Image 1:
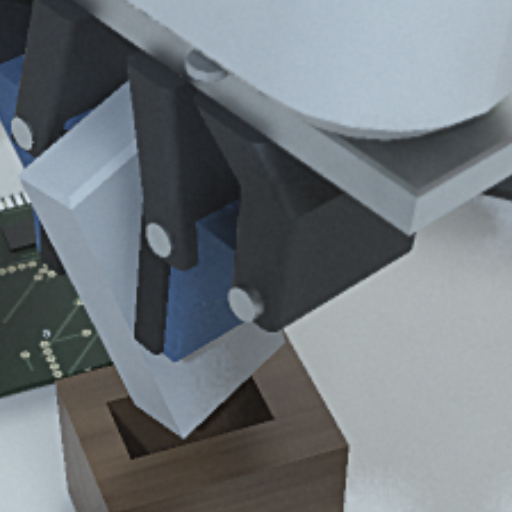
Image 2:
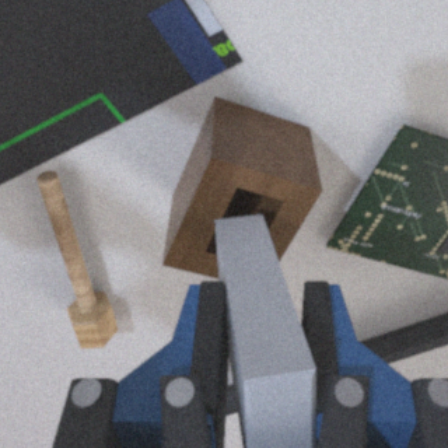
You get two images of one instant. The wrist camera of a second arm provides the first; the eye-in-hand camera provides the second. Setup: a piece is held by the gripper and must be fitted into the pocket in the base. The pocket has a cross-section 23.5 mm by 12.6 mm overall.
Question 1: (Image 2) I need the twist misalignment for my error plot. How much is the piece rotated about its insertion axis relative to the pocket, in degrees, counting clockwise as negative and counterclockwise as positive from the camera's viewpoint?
23°
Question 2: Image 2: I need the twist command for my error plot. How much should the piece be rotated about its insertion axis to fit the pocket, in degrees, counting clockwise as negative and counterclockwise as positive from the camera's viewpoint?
-23°
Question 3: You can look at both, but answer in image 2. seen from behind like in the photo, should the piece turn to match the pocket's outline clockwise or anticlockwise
clockwise
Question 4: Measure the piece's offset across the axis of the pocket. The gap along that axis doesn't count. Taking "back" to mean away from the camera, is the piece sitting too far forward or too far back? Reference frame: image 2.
too far back
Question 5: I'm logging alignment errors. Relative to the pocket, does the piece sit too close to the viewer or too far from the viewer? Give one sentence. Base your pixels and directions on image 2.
It sits too far from the viewer.
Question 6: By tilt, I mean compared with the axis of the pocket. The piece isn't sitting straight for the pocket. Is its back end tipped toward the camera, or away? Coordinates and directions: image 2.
Toward
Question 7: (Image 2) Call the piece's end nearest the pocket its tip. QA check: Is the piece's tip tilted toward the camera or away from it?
The tip is tilted 14° away from the camera.
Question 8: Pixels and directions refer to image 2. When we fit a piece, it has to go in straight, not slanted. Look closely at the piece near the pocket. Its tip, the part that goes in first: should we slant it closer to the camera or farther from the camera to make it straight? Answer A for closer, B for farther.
A
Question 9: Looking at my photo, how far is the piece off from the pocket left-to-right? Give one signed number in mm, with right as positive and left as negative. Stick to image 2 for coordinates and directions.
-0.9 mm
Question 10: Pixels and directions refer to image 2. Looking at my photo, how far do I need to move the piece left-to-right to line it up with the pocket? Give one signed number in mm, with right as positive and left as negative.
+0.9 mm
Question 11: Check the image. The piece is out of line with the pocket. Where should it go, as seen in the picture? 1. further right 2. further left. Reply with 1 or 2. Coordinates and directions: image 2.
1
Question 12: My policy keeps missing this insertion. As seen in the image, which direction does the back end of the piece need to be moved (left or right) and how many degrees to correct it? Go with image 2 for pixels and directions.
Left, 7 degrees
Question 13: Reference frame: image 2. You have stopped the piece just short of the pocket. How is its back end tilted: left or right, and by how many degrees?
Right, 7°
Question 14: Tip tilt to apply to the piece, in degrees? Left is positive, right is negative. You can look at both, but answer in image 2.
-7°
